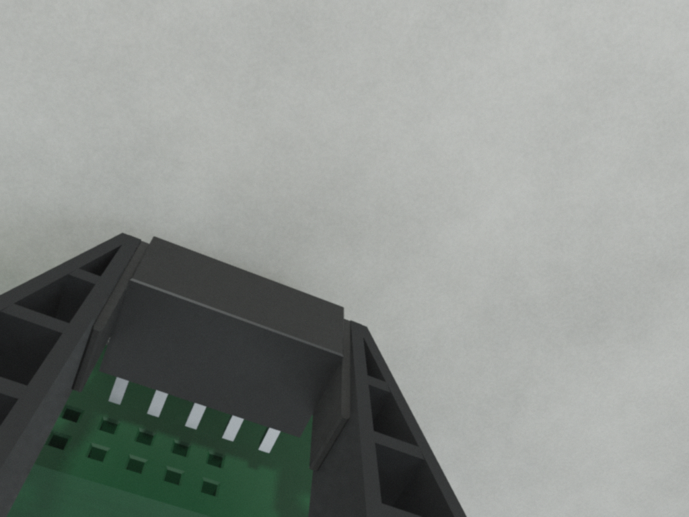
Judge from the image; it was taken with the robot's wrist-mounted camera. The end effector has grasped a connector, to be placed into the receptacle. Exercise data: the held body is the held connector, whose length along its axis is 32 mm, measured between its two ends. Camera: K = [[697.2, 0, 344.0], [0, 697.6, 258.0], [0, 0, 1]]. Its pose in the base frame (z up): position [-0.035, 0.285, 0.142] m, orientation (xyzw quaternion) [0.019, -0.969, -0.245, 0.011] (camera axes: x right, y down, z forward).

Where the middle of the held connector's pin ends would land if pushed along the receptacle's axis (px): (178, 447)
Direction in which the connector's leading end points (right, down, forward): [-0.40, 0.80, 0.44]
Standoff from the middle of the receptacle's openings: 1.12 cm
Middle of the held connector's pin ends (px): (195, 410)
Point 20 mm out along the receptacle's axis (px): (170, 381)
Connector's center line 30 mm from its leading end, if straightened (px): (245, 300)

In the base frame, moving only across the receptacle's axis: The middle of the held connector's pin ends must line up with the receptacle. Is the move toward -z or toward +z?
+z

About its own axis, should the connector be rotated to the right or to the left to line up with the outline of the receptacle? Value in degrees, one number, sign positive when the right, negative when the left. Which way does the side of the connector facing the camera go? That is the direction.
1

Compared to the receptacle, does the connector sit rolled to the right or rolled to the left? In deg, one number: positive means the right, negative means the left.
-1

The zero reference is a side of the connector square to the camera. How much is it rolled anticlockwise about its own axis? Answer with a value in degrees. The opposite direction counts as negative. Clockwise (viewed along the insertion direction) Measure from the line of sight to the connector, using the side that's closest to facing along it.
5

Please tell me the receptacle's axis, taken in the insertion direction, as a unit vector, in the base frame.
[0.38, 0.93, 0.00]
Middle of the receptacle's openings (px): (141, 450)
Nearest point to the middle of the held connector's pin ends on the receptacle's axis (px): (156, 412)
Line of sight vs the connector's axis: 48°

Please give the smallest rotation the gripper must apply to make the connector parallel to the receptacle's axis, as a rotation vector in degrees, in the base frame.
[0, 0, -1]

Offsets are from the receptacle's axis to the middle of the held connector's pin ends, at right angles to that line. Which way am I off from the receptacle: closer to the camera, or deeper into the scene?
Deeper into the scene.

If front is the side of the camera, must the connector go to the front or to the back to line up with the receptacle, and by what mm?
To the front, 4.7 mm.
